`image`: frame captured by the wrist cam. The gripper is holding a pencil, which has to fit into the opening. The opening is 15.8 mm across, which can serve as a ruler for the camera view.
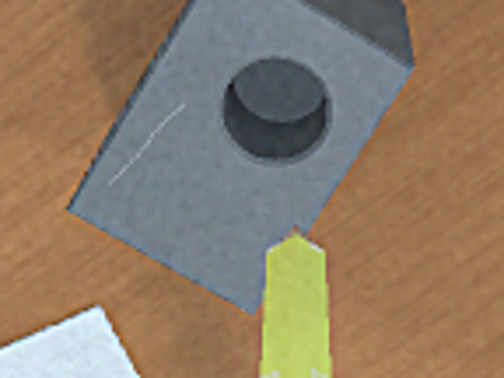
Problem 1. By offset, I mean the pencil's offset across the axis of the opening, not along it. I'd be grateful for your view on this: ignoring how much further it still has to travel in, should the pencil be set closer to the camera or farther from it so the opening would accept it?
closer
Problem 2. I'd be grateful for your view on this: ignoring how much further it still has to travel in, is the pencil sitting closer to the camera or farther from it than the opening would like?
farther
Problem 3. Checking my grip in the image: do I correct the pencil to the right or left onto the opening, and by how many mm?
Left, 5.1 mm
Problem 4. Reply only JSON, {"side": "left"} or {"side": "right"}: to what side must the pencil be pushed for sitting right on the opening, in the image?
{"side": "left"}
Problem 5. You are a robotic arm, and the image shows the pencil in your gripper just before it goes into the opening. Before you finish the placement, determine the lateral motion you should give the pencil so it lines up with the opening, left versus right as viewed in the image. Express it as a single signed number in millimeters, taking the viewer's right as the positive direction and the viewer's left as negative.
-5.1 mm
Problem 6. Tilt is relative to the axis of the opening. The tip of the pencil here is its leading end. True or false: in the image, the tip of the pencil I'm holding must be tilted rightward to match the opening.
True
